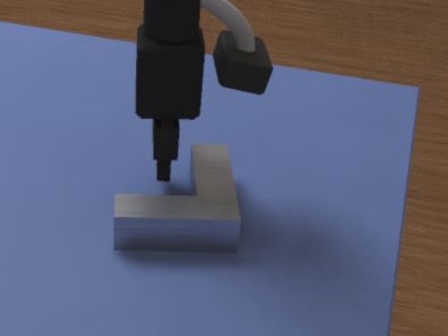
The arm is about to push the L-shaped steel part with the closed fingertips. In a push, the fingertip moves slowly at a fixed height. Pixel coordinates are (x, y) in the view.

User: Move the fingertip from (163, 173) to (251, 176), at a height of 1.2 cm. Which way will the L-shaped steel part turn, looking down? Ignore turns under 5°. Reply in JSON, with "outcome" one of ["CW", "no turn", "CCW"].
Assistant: {"outcome": "CW"}
